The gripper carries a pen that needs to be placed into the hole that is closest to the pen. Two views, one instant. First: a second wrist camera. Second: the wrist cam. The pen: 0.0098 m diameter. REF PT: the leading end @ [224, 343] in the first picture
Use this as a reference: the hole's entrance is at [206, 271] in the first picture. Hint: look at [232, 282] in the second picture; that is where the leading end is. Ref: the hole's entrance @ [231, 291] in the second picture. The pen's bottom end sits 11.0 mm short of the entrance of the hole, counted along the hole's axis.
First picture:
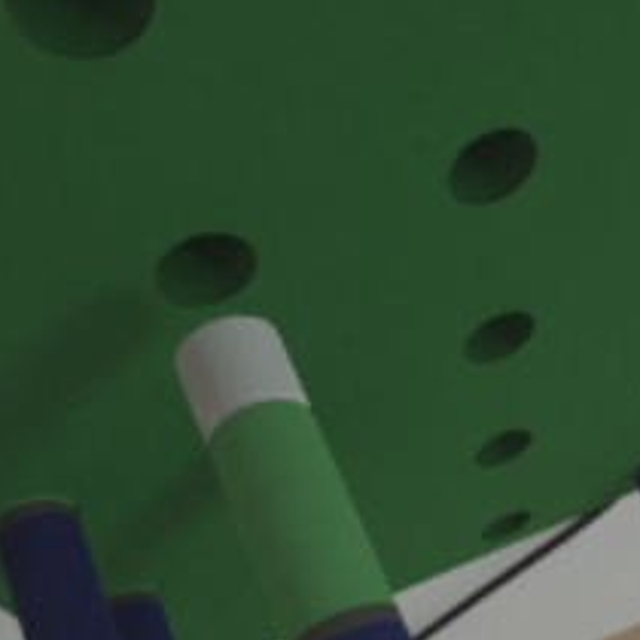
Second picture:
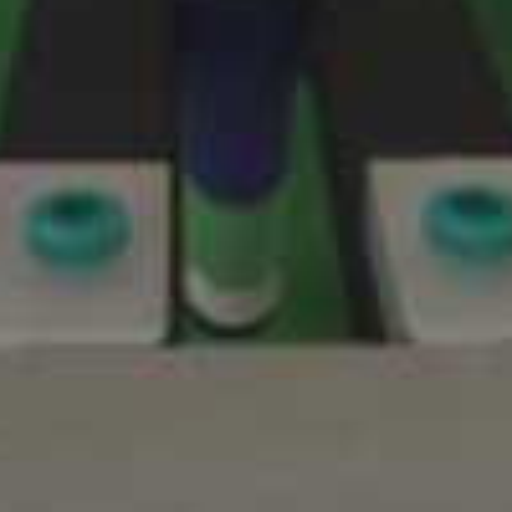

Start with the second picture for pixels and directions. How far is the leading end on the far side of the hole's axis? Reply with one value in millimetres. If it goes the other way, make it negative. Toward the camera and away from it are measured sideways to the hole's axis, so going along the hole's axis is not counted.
-3.0
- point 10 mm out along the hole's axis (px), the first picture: [239, 349]
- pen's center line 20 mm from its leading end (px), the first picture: [298, 521]
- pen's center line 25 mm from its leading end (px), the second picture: [235, 186]
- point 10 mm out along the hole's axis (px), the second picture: [232, 258]
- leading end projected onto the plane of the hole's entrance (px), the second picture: [231, 319]
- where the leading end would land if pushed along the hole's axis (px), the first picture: [188, 256]
